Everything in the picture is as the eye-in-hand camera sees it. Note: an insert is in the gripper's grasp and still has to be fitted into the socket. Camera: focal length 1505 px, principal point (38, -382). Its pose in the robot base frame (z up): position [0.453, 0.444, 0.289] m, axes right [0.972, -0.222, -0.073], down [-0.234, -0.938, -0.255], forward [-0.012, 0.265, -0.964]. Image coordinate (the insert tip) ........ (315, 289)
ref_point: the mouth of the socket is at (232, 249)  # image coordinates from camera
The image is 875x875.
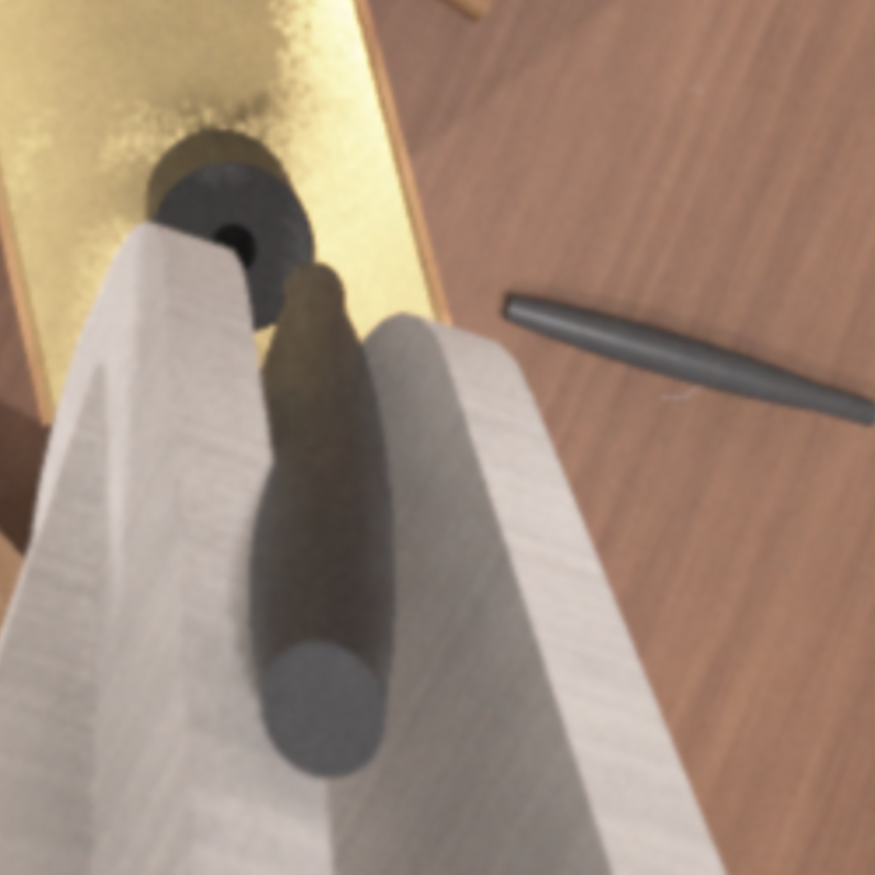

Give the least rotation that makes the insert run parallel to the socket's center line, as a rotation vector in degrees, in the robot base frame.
[4, 7, 1]
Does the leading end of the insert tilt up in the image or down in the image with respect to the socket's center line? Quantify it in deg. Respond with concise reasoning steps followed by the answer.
Leading end at (315, 289)
50 mm back along its center line: (320, 581)
If it were straight, that would be at (476, 651)
The difference has a component of 60.5 px up in the image
At about 25.0 px/mm, that's 60.5 / 25.0 = 2.4 mm
Its rear end leans asin(2.4 / 50) = 3° that way, so its leading end points down in the image
Answer: 3° down
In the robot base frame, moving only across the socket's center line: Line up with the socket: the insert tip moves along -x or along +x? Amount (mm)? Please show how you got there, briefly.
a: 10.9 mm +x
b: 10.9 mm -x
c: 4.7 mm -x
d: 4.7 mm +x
Move right ≈ -3.1 mm, along [0.97, -0.23, -0.03]
Move down in the image ≈ 7.5 mm, along [-0.23, -0.96, -0.13]
x: -3.1 × 0.97 + 7.5 × -0.23 = -4.7 mm
Answer: c
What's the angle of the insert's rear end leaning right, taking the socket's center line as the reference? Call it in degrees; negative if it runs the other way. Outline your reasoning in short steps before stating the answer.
Leading end at (315, 289)
50 mm back along its center line: (320, 581)
If it were straight, that would be at (476, 651)
The difference has a component of 152.4 px left
At about 23.39 px/mm, that's 152.4 / 23.39 = 6.5 mm
Its rear end leans asin(6.5 / 50) = 7° that way, so its leading end points right
Answer: -7
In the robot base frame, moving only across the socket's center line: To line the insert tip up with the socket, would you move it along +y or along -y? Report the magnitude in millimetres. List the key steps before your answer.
Move right ≈ -3.1 mm, along [0.97, -0.23, -0.03]
Move down in the image ≈ 7.5 mm, along [-0.23, -0.96, -0.13]
y: -3.1 × -0.23 + 7.5 × -0.96 = -6.5 mm
Answer: 6.5 mm -y
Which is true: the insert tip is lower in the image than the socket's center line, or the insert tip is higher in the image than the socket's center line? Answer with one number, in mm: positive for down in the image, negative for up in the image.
-7.5
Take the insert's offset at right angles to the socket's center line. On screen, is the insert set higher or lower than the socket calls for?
higher
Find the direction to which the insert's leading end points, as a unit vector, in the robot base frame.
[0.12, 0.05, -0.99]
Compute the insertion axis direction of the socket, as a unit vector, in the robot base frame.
[0.00, 0.13, -0.99]
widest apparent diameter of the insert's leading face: 53 px
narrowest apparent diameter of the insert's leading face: 48 px
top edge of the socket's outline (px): (232, 223)
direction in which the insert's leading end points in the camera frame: [0.17, 0.18, 0.97]
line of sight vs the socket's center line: 16°
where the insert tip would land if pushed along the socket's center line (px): (262, 171)
